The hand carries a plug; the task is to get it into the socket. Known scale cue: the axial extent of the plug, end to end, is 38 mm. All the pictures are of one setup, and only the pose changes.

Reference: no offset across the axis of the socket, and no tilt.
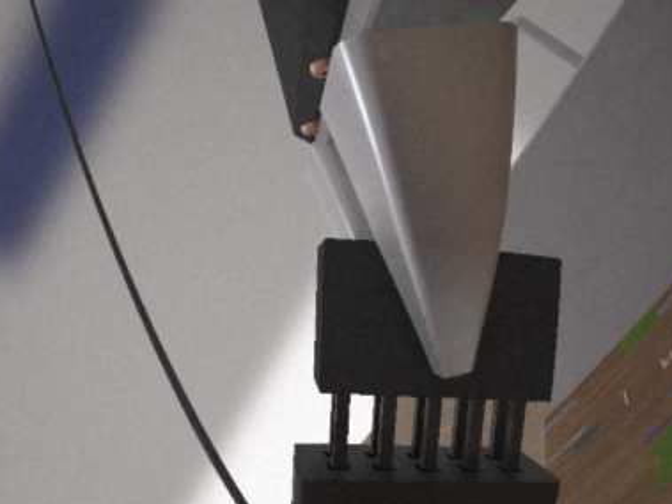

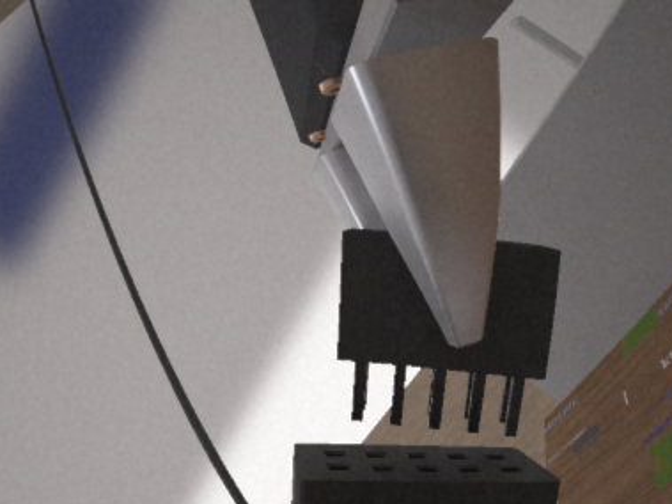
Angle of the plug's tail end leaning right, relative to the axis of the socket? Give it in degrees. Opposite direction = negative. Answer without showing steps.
1.7
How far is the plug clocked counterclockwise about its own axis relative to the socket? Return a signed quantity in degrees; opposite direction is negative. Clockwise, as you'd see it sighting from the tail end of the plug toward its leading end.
-12.4
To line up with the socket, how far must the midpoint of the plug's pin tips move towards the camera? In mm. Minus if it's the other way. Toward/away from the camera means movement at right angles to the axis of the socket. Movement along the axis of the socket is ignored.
17
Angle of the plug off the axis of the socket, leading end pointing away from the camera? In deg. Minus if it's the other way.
7.7
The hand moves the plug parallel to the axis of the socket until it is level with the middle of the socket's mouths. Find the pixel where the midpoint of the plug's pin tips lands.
(431, 440)

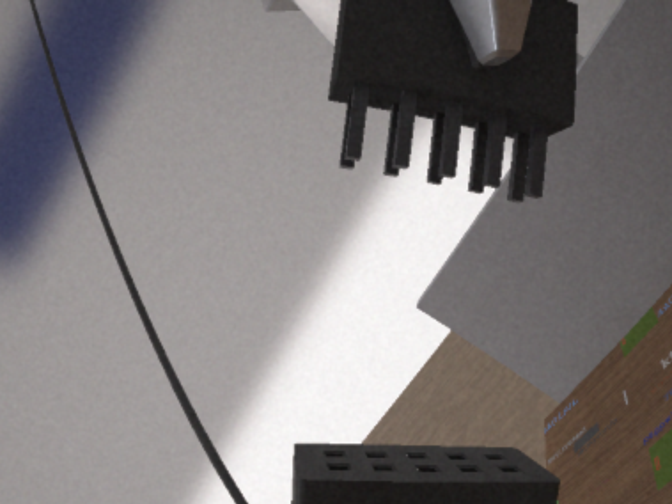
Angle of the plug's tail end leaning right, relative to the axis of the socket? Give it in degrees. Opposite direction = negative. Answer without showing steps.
5.7
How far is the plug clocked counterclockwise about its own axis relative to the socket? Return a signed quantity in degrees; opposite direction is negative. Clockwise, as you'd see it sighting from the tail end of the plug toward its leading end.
0.8
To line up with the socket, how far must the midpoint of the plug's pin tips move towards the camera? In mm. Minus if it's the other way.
-2
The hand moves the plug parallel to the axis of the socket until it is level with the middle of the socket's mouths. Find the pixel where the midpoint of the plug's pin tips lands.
(424, 465)

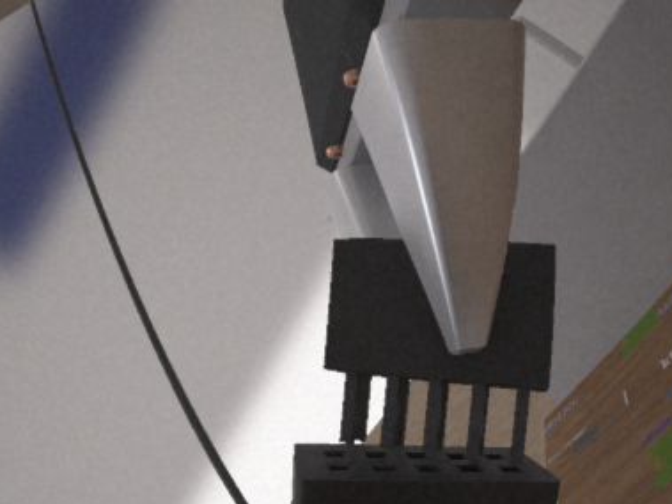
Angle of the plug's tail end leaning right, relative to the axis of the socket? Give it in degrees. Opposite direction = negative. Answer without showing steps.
0.8
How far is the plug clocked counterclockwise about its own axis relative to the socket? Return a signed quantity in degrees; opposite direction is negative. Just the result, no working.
-25.4
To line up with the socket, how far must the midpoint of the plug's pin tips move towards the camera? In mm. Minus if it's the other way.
3
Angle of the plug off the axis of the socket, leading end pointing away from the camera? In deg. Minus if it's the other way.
-10.0
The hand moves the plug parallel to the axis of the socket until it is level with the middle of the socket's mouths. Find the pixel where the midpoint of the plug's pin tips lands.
(432, 458)

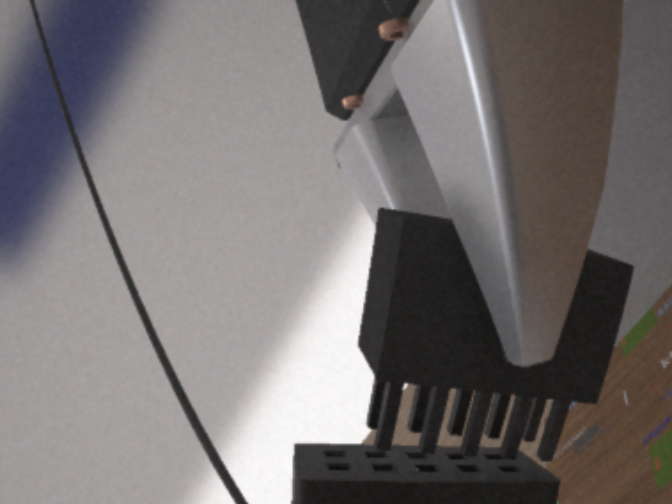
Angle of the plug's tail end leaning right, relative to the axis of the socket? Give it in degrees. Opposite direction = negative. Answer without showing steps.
8.2
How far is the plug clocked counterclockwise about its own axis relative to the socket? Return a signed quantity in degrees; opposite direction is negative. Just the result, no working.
3.8
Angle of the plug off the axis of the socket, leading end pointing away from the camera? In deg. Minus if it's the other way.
10.4
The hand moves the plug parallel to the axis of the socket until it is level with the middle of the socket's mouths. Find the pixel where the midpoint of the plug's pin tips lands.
(458, 464)

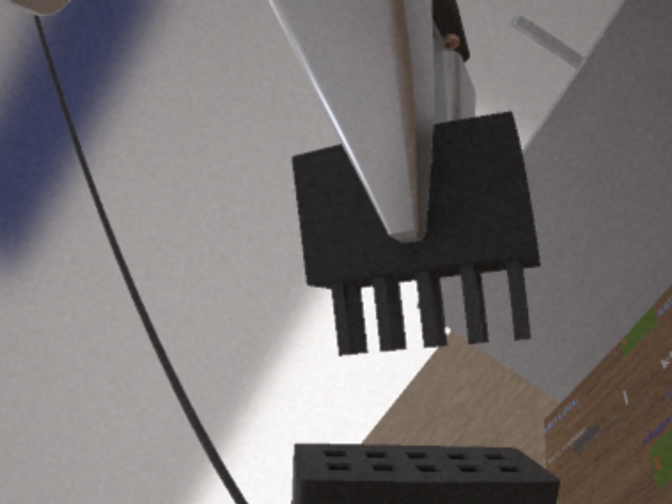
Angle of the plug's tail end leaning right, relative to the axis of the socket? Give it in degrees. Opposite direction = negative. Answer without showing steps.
-9.4
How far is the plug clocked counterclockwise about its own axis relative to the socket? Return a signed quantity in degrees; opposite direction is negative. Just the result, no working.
-27.0
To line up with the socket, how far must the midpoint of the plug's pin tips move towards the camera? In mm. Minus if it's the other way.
2
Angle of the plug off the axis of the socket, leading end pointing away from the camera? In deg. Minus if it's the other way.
-4.4
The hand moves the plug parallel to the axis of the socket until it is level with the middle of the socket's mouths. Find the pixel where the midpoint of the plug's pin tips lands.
(427, 459)

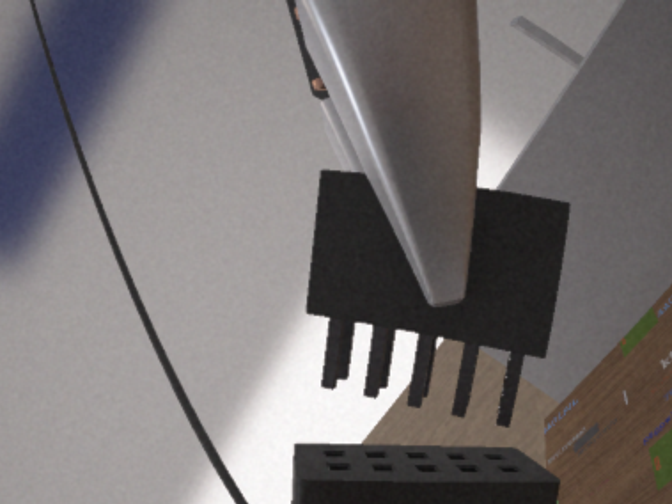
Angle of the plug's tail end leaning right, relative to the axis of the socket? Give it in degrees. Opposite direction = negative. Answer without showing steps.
5.4
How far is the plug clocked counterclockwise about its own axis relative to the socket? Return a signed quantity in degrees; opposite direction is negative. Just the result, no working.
-22.0
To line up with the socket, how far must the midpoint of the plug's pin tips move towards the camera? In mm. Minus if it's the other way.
1
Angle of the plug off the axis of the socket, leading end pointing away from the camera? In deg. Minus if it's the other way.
5.3
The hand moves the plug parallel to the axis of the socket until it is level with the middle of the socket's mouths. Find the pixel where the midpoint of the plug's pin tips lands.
(412, 459)

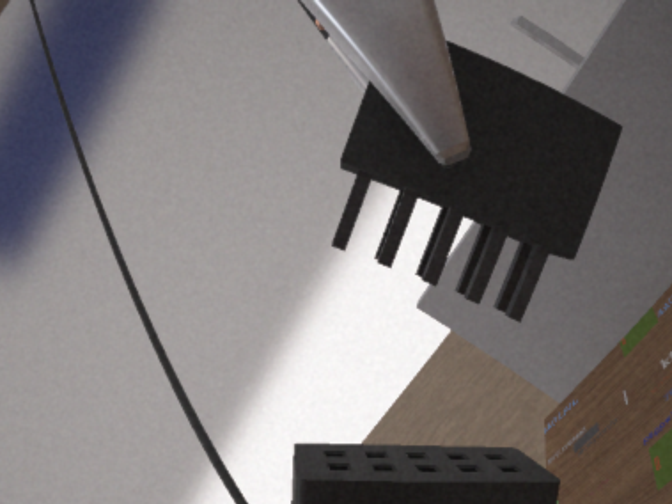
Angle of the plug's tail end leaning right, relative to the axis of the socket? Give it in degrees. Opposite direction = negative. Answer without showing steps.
19.2
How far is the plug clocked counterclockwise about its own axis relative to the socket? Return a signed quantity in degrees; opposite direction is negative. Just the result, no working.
-4.2
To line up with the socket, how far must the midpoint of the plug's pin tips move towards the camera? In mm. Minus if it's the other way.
-2
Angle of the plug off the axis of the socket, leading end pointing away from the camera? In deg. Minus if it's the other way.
5.2
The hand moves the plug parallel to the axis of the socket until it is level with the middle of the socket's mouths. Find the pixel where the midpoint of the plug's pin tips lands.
(412, 464)
